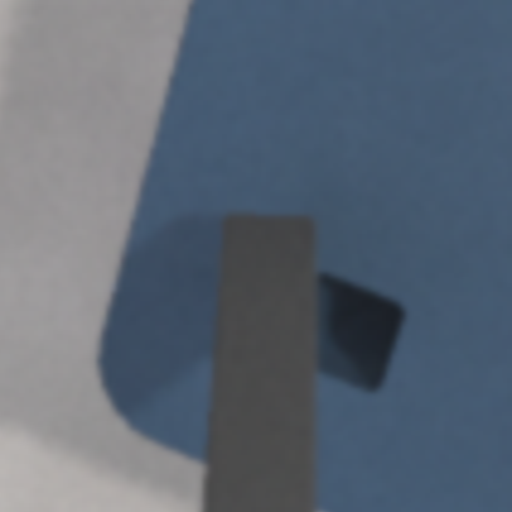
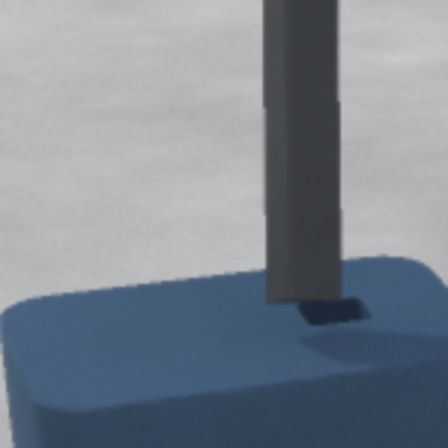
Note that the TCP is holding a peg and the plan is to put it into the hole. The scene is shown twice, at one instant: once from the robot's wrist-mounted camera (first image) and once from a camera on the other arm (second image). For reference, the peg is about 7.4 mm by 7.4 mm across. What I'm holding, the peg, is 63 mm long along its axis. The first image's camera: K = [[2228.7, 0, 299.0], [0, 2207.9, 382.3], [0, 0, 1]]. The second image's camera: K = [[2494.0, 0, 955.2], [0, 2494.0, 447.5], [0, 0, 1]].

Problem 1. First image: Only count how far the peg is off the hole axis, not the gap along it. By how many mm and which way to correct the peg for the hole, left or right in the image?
5.1 mm right
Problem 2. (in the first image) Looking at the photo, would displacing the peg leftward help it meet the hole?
No
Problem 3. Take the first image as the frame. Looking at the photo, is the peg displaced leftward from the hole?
Yes
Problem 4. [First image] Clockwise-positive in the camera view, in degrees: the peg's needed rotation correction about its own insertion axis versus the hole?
12°
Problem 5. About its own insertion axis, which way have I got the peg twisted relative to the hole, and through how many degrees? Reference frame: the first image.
Counterclockwise, through 12 degrees.
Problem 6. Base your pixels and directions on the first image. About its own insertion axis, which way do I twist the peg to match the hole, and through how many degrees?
Clockwise, through 12 degrees.
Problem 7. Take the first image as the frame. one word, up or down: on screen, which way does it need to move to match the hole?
down
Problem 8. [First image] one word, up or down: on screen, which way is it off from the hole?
up
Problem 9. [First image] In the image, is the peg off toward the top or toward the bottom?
Top
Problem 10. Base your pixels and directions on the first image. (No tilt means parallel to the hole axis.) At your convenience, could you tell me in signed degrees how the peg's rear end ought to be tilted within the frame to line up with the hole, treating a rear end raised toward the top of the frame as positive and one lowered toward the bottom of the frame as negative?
+14°
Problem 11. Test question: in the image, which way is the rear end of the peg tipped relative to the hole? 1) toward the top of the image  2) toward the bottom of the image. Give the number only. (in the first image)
2
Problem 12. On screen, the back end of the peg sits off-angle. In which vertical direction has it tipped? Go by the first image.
Down
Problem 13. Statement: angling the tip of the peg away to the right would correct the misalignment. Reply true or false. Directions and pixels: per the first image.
true
